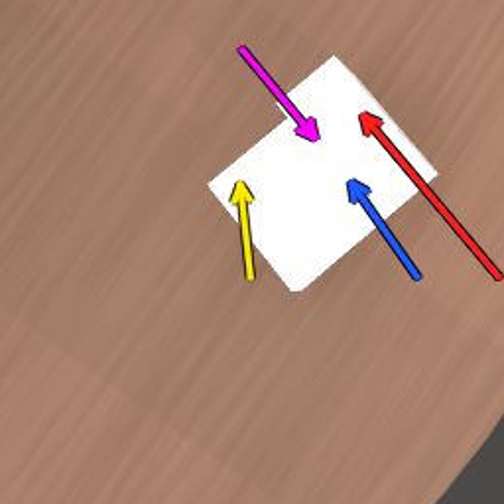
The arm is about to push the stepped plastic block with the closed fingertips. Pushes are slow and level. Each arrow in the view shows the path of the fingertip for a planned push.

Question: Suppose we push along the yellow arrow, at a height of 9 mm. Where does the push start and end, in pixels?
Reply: From [250, 277] to [240, 184]

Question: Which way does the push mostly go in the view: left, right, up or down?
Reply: up

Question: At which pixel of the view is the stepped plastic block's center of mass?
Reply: [337, 163]

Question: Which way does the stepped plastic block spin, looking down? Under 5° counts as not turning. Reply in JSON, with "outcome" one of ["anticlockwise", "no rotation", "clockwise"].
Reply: {"outcome": "clockwise"}
